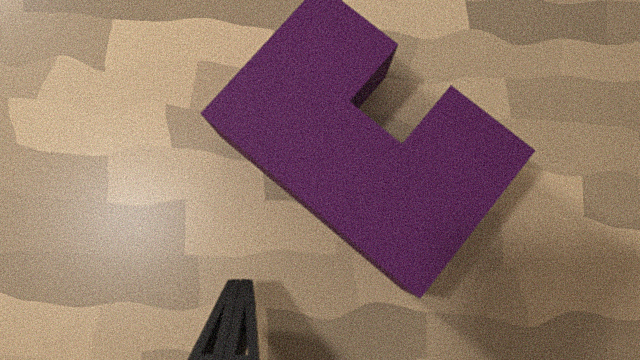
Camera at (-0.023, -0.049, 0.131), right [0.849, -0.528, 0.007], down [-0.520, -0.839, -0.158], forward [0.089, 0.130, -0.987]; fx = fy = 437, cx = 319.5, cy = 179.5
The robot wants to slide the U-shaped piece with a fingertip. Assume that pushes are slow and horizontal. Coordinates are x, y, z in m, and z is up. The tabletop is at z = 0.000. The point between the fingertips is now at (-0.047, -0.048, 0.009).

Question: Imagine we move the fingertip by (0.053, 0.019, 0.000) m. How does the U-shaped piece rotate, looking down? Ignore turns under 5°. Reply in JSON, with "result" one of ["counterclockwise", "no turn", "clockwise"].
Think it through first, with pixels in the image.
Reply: The push goes from (242, 294) to (367, 137).
In the image, it goes mostly up.
The center of mass is at (359, 146).
The push's line passes through the center of mass.
Pushing up, through the center of mass, slides it with almost no turn.
Answer: {"result": "no turn"}

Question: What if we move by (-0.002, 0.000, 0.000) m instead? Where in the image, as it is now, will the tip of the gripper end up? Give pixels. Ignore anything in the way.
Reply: (236, 300)
